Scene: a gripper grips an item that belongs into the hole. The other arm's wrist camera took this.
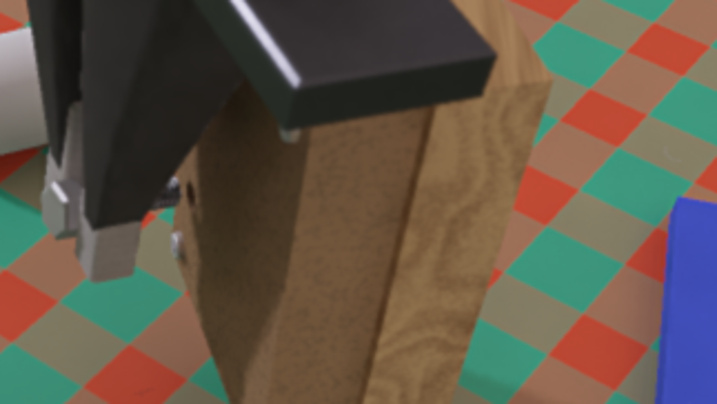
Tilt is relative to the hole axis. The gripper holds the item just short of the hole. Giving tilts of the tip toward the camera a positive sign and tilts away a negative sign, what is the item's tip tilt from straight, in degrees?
-20°
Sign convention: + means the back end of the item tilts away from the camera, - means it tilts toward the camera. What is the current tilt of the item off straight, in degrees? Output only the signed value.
-20
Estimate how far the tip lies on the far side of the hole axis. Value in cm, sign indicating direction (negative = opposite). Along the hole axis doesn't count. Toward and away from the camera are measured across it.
-0.01
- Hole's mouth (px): (191,197)
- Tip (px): (173,191)
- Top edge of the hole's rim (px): (188,180)
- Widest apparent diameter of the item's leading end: 31 px
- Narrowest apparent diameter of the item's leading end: 17 px
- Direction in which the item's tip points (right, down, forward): [0.86, -0.22, 0.45]
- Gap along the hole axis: 0.27 cm
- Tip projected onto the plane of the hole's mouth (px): (190,188)
